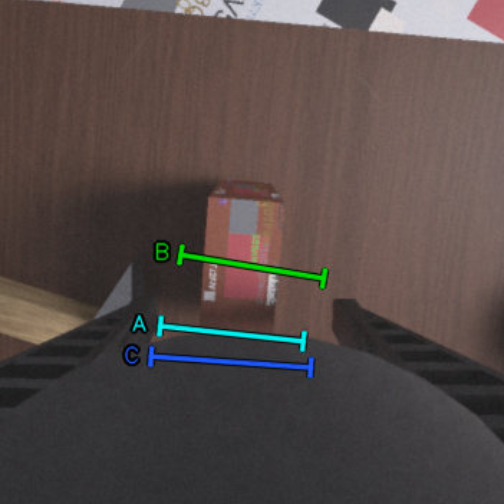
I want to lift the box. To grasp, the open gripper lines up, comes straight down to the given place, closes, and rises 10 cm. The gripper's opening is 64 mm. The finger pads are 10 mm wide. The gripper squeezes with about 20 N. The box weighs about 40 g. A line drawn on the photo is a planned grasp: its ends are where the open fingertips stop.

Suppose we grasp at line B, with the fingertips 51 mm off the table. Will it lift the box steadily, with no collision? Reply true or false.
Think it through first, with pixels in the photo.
Open fingertips: (180, 254) and (323, 278)
Way in: clear.
The fingers overlap it by 27 mm from their tips.
Width at the pads: 28 mm
Once gripped, the pads press on it head-on.
Weight: about 40 g
Center of mass: (240, 265), 4 mm horizontally from the middle of where it's gripped
The pads can hold that.
Answer: true
